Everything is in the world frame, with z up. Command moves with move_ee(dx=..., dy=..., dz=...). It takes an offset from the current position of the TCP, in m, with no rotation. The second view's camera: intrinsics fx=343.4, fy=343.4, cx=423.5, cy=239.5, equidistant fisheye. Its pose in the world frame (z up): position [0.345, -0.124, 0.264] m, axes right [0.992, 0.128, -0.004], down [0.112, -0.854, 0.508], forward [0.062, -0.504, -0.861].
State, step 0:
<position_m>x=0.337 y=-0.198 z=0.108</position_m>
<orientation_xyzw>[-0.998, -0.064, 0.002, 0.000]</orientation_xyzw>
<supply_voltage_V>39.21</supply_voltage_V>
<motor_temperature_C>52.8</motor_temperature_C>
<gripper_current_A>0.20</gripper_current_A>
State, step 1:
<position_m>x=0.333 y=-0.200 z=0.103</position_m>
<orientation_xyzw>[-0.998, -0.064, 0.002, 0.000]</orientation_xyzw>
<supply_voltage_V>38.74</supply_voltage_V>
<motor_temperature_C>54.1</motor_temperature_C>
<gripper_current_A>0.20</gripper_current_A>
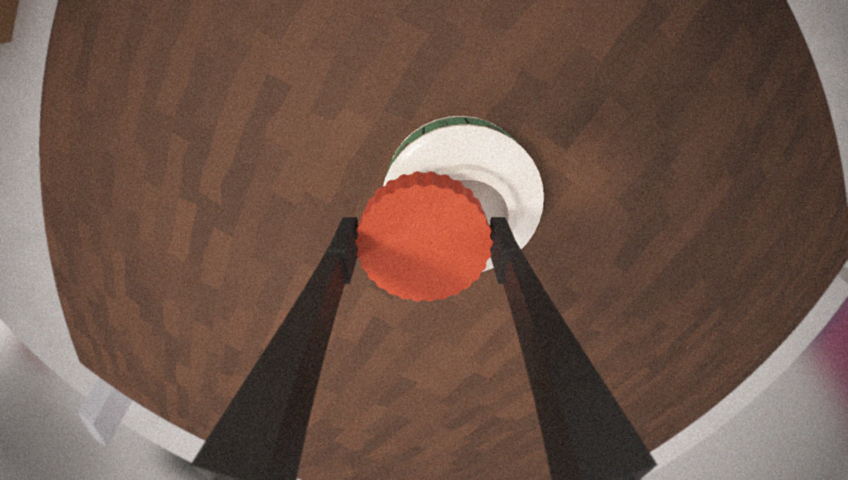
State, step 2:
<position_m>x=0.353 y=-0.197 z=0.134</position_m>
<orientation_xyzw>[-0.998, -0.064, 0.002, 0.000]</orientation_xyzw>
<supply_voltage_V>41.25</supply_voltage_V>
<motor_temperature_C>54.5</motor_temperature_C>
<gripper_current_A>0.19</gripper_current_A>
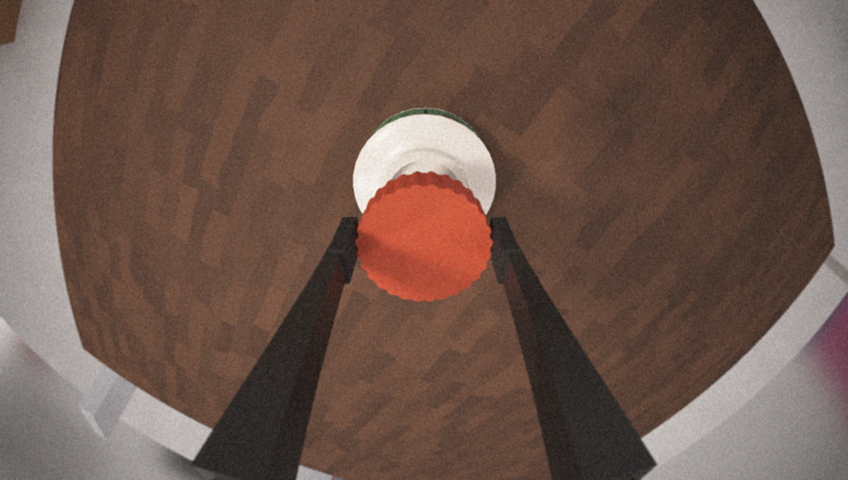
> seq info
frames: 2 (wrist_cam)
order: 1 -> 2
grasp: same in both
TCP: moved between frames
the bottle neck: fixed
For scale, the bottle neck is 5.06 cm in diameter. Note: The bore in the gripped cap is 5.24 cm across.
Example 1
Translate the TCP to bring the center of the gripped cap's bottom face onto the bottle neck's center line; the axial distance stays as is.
move_ee(dx=0.000, dy=0.000, dz=0.000)

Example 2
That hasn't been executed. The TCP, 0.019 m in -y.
move_ee(dx=0.000, dy=-0.019, dz=0.000)
